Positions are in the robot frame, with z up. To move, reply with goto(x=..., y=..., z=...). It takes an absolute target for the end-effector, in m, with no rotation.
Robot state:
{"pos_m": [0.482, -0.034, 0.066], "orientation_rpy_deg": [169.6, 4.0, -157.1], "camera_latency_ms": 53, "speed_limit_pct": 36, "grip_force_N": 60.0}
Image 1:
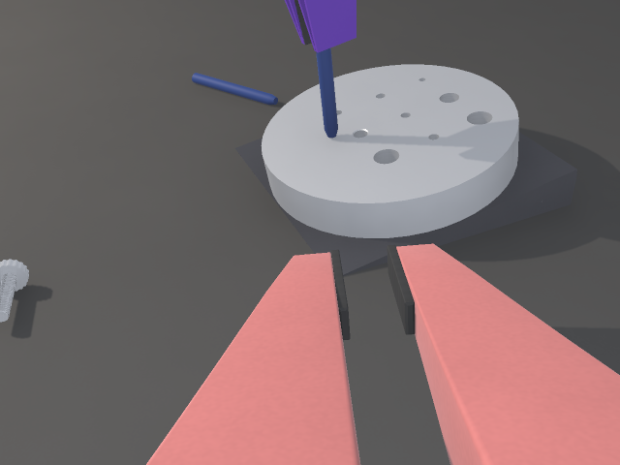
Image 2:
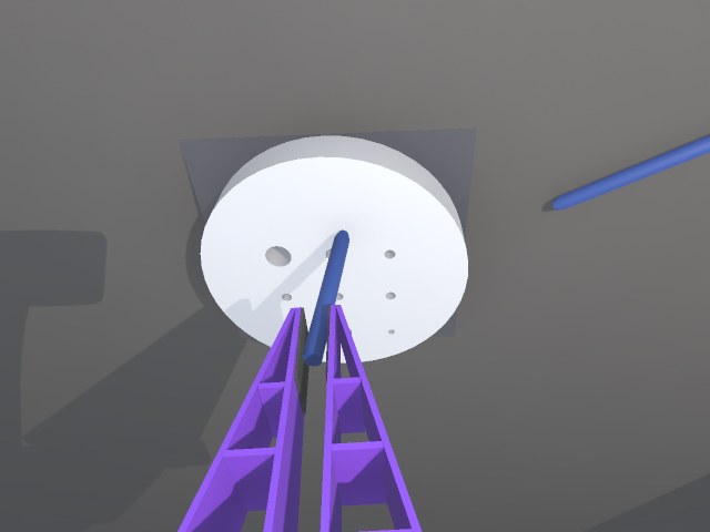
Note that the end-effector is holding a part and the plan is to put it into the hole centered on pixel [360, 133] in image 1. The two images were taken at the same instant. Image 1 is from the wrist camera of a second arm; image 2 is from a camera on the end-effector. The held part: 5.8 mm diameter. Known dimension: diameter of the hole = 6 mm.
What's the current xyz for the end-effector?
[0.482, -0.034, 0.066]
